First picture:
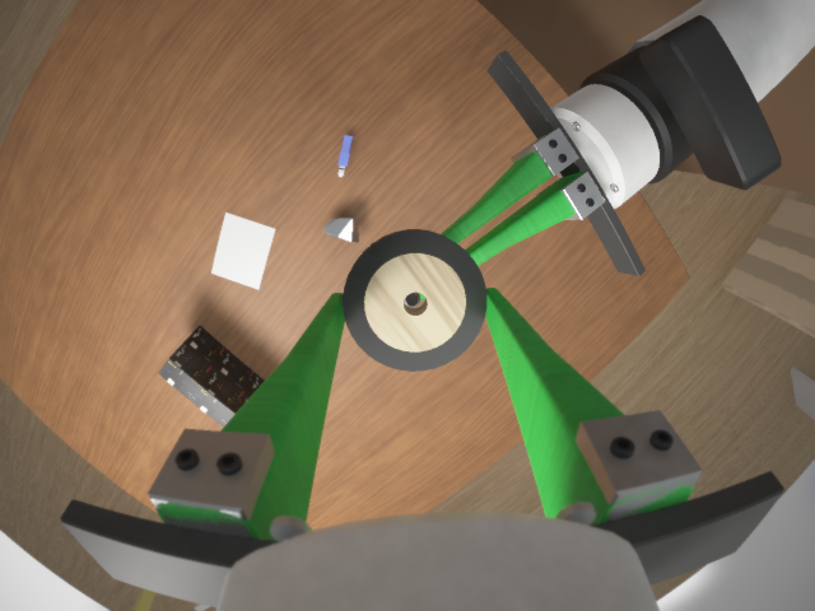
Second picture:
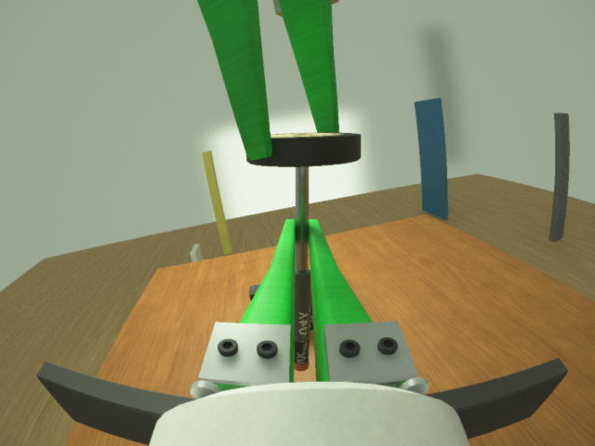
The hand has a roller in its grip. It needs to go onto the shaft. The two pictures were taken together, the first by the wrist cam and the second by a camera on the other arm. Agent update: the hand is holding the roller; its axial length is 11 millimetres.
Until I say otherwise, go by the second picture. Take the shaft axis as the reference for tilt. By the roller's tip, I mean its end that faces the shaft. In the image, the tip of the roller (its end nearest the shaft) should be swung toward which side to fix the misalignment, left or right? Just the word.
left
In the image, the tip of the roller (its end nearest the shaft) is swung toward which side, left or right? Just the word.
right
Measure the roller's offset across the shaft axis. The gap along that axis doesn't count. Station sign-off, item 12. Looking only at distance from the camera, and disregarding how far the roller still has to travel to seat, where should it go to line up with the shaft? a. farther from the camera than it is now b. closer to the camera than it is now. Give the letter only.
a
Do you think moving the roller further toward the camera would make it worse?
Yes
